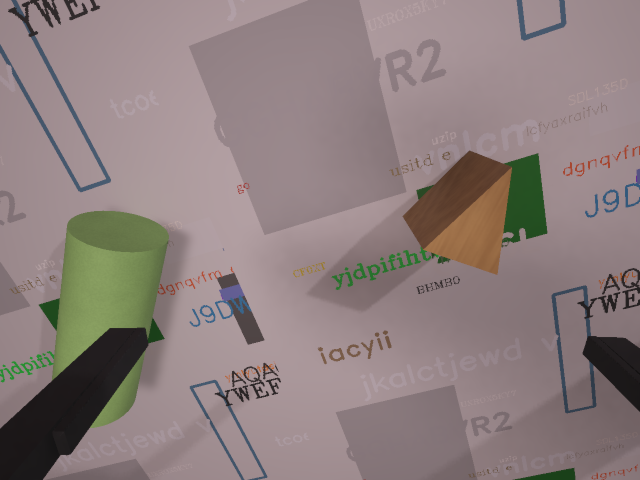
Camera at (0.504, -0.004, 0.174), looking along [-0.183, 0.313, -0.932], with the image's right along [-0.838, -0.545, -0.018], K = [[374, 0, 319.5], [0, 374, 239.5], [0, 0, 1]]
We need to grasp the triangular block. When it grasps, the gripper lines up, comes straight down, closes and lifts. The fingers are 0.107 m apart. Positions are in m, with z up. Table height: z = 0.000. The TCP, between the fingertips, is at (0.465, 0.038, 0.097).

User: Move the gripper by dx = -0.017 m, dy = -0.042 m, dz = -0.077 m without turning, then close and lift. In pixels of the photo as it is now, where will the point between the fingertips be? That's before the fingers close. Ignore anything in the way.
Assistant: (439, 173)

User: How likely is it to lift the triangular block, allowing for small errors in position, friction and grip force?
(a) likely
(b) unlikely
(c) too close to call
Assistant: a

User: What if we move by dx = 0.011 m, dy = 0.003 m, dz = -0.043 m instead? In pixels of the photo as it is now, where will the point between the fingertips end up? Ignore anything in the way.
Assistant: (320, 256)

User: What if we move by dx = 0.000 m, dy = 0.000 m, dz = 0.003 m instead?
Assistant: (365, 346)

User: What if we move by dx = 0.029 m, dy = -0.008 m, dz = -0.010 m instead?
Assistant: (284, 239)

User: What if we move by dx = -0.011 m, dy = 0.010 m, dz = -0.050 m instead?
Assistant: (360, 290)
